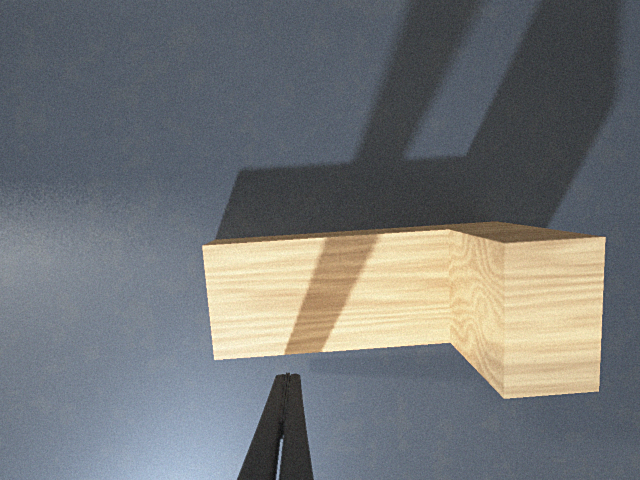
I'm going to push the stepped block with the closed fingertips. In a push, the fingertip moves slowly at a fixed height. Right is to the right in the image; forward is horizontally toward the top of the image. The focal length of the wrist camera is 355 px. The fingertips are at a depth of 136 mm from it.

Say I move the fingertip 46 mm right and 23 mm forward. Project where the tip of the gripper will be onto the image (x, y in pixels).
(408, 321)

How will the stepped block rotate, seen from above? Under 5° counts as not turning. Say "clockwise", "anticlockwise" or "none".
none
